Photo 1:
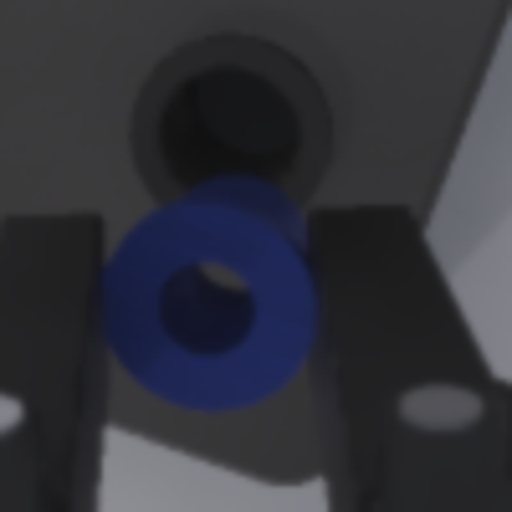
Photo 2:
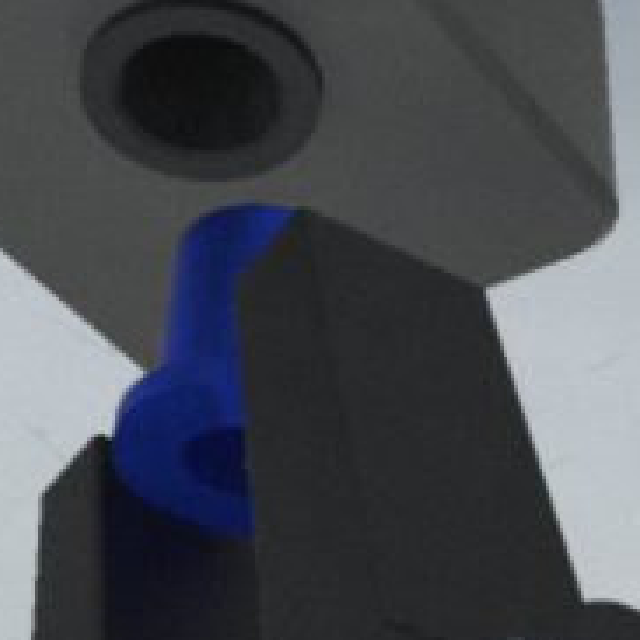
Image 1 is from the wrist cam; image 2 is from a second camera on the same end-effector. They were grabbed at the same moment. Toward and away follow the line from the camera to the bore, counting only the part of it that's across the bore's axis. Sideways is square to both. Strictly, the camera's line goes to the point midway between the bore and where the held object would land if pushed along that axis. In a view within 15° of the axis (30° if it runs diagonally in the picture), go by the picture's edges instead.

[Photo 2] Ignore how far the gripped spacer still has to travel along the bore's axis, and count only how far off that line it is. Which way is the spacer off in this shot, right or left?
It's off to the right.
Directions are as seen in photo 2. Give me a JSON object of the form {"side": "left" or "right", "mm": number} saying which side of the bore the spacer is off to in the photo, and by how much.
{"side": "right", "mm": 6.3}
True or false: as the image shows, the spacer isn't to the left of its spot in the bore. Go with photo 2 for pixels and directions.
True
